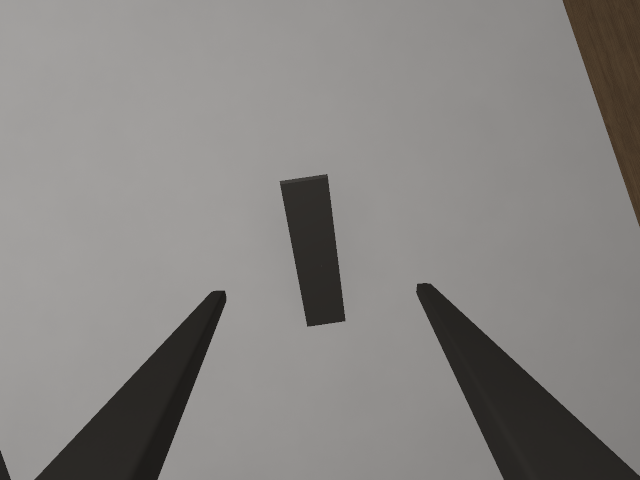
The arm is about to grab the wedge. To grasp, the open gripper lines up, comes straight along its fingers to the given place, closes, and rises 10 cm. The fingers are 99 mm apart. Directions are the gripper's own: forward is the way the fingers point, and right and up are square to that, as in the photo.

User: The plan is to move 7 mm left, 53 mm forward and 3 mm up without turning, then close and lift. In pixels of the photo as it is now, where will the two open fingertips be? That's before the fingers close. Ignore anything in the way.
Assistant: (235, 245) and (383, 239)

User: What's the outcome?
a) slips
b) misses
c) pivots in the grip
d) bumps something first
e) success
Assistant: e

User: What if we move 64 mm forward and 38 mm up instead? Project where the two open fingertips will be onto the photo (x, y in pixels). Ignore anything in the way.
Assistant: (241, 188) and (393, 182)

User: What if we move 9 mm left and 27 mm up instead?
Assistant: (197, 249) and (402, 242)
